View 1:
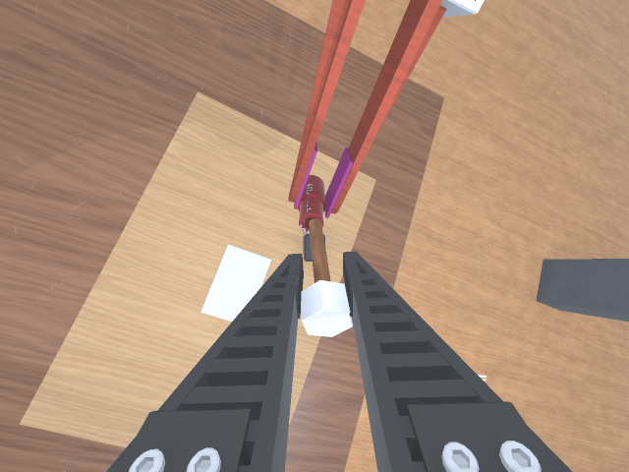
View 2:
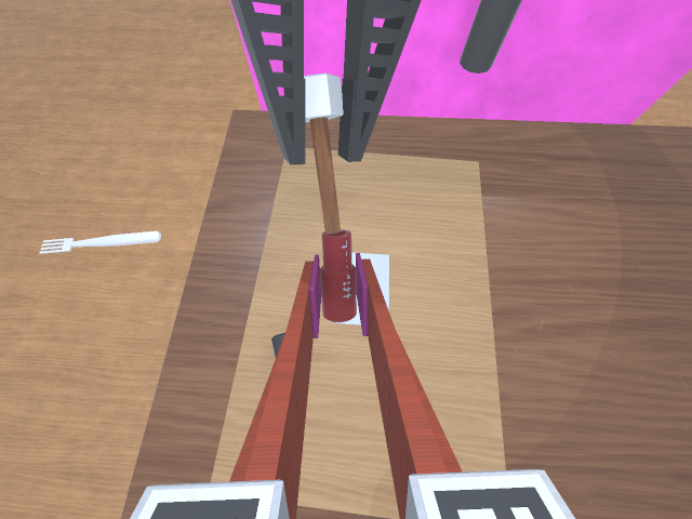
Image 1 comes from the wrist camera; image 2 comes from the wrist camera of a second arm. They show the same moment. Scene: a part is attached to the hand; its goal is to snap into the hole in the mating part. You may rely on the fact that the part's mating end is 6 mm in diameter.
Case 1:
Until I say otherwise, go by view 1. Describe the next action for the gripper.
Tilt the part's tail end 4° left, pivoting on its leading end. Shift the part 1.7 mm left and 1.2 mm away from the camera. Then slide it straight in.
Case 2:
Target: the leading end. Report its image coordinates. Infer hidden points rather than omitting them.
[314, 222]
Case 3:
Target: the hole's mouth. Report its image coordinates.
[311, 224]
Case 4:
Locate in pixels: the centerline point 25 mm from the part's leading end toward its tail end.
[320, 262]
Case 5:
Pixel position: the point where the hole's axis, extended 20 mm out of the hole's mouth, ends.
[310, 253]
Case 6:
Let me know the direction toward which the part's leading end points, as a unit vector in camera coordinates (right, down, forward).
[-0.09, -0.65, 0.76]
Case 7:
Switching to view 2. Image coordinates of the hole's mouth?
[336, 232]
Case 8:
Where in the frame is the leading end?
[333, 233]
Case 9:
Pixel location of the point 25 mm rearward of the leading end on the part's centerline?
[324, 165]
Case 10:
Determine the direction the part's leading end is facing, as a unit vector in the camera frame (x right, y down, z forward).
[0.12, 0.93, 0.35]
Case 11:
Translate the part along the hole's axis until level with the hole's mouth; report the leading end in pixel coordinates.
[333, 233]
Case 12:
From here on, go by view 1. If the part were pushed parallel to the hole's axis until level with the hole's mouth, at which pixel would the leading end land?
[314, 222]
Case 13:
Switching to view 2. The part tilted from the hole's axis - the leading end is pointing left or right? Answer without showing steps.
right
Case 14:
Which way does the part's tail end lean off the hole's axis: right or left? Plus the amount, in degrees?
5° left
